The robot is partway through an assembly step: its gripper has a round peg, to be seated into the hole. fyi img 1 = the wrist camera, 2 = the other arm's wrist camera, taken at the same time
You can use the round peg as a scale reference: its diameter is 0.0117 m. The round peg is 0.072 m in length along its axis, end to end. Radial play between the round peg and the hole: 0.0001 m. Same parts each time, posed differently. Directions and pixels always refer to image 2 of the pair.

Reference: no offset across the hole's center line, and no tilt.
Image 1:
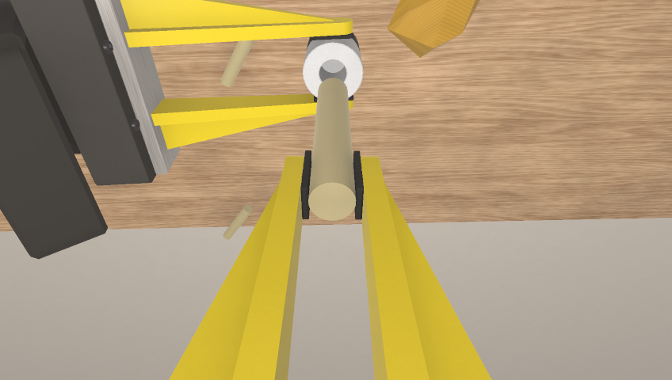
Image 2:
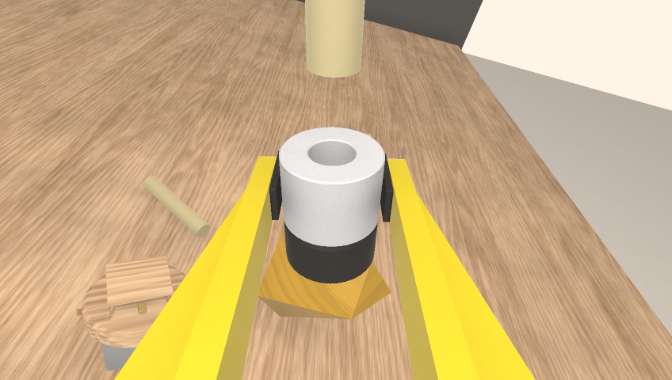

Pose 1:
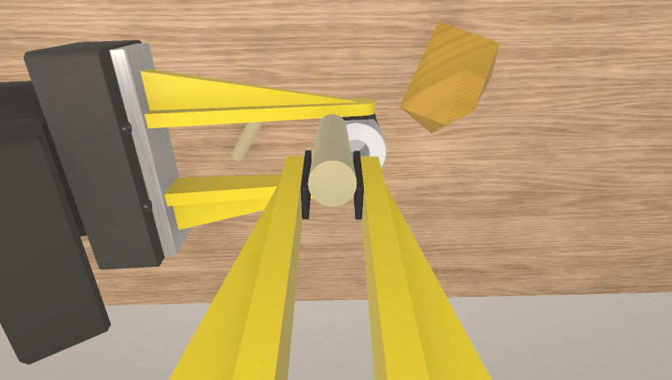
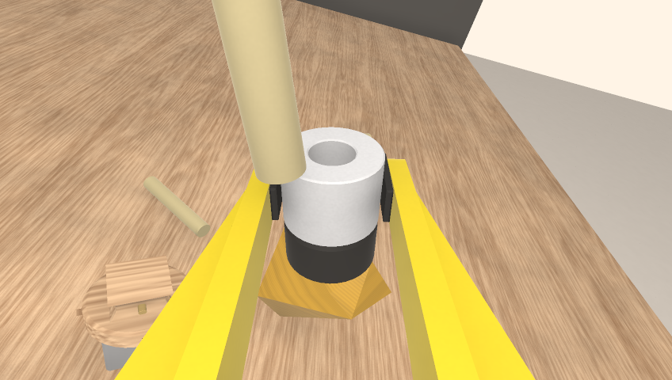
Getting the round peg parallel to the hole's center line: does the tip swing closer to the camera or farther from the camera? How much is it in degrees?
1° farther
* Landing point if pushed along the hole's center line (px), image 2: x=281, y=172
